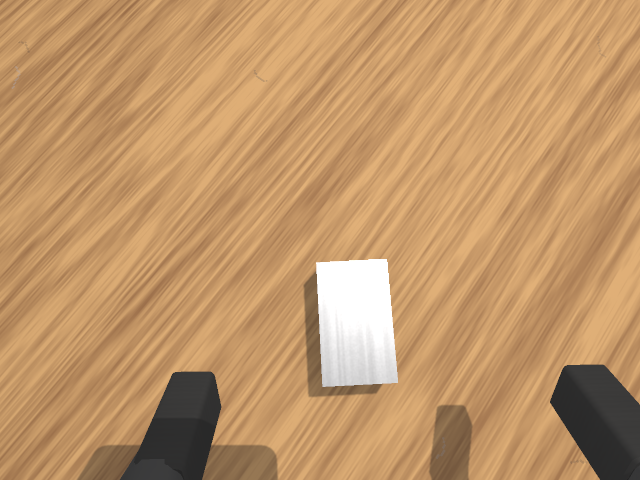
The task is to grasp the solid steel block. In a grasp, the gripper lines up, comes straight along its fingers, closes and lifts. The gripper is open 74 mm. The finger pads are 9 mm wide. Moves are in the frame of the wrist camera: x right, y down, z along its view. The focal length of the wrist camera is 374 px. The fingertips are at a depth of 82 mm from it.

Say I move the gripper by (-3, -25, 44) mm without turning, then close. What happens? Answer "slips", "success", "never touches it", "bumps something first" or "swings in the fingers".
success

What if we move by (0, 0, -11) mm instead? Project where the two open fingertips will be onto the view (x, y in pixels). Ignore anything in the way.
(203, 412) and (590, 406)

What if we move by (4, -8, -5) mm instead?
(232, 361) and (589, 355)
